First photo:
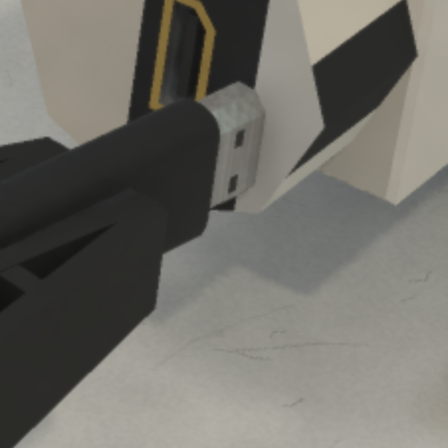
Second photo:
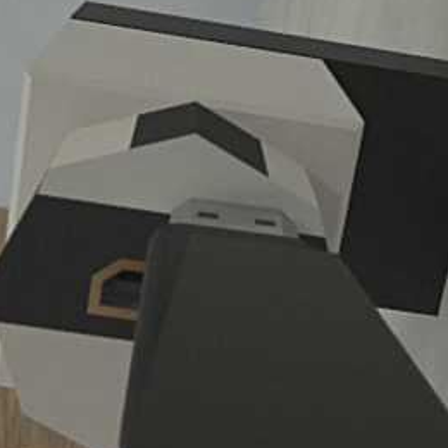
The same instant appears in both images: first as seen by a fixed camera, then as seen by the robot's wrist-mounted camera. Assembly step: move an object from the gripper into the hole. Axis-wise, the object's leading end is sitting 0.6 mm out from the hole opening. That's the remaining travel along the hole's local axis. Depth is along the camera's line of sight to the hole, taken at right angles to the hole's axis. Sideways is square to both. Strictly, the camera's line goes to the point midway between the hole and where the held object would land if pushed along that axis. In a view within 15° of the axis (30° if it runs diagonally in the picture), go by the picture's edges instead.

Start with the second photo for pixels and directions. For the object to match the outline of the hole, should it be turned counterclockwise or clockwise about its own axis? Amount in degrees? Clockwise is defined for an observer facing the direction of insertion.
Clockwise, 1°
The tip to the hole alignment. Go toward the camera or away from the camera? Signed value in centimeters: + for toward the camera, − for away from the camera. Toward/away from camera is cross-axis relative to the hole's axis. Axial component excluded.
-0.89
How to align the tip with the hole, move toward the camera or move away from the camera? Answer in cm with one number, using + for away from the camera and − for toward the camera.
0.89
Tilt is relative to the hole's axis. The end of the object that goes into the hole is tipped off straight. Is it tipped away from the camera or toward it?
toward
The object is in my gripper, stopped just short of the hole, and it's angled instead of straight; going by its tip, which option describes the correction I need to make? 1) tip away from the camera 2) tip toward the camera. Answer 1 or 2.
1
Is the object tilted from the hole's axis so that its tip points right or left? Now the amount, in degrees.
Right, 2°
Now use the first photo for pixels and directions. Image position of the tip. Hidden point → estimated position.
(247, 140)
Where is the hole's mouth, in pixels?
(183, 59)
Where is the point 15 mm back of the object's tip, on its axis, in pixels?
(155, 184)
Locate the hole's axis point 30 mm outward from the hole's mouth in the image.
(31, 165)
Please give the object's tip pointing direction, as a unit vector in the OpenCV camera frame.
[0.80, -0.34, 0.50]
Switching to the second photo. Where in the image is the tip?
(233, 220)
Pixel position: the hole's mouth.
(163, 294)
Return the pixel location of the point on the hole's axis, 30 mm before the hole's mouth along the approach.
(154, 404)
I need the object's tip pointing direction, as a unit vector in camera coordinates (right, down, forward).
[0.00, -0.47, 0.88]
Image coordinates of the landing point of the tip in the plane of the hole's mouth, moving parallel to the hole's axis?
(233, 219)
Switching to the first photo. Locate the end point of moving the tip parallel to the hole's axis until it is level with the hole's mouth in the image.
(249, 138)
